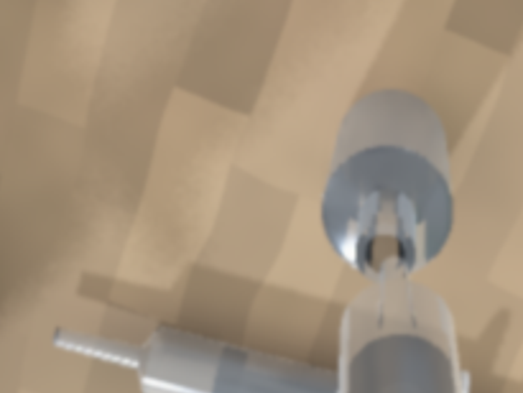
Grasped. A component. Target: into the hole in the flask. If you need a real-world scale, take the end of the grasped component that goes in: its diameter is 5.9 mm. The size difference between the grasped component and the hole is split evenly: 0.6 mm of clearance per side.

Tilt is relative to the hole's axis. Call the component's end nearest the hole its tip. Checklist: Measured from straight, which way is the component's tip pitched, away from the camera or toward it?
The tip is pitched 5° toward the camera.
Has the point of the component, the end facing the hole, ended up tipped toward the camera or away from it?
Toward the camera
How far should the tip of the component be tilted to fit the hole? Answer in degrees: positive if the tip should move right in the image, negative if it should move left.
+2°
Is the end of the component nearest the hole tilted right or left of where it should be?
left
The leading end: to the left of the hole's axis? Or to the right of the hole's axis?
Right
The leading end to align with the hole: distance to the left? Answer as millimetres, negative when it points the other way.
+1.7
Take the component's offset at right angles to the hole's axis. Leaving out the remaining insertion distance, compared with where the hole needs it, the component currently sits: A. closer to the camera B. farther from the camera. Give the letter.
B
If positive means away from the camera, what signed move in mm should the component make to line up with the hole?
-1.7 mm
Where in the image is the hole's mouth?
[385, 254]
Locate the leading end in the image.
[394, 269]
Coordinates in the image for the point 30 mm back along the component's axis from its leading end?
[398, 350]
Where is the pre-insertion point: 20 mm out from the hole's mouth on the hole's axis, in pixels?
[382, 294]
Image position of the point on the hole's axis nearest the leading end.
[384, 259]
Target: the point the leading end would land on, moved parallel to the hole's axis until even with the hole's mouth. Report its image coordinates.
[394, 264]
